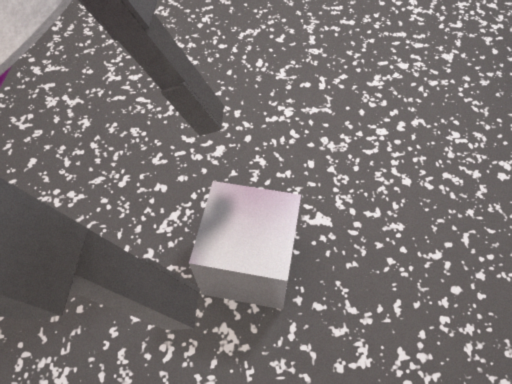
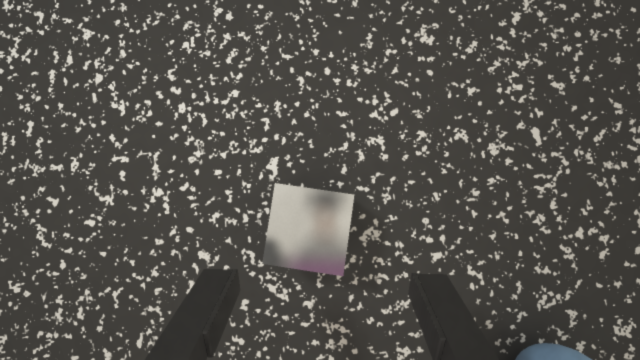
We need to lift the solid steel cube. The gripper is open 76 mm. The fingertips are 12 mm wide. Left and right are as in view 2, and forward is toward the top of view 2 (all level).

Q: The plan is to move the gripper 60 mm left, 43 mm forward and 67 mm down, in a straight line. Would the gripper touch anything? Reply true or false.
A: true
